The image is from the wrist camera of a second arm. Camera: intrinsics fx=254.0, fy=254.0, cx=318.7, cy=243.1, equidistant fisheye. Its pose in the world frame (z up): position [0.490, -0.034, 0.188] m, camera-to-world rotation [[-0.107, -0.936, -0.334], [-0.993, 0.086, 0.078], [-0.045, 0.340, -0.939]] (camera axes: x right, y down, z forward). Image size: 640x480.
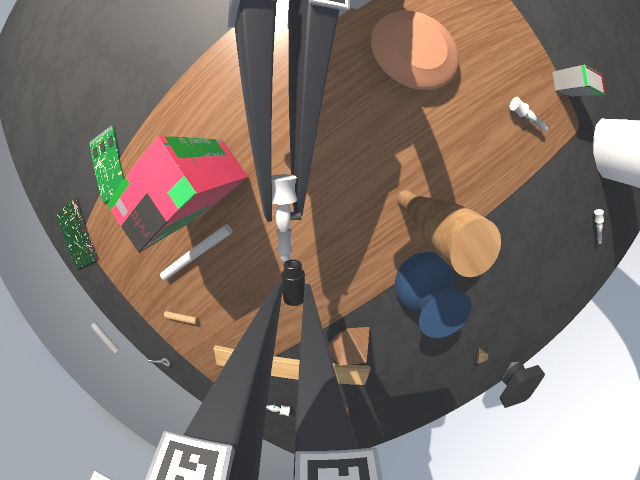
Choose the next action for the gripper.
Move the held part 4 mm right and 3 mm towards the camera. Then guide it straight in.
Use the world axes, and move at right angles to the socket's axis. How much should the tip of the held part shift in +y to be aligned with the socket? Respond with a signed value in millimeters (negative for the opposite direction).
-4
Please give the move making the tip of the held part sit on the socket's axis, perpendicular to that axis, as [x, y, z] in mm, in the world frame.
[-0.8, -4.1, 2.3]
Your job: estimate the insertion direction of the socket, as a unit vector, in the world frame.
[-0.98, 0.13, -0.12]
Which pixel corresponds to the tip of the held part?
(285, 258)
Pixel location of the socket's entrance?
(292, 263)
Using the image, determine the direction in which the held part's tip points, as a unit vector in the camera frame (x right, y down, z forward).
[-0.02, 0.89, 0.45]
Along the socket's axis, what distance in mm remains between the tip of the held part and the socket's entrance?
1 mm
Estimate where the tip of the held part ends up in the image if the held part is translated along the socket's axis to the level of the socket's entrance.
(285, 261)
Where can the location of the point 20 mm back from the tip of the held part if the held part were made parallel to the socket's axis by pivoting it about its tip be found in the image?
(283, 223)
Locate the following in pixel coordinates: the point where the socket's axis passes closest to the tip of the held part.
(292, 261)
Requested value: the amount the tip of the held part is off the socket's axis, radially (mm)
5
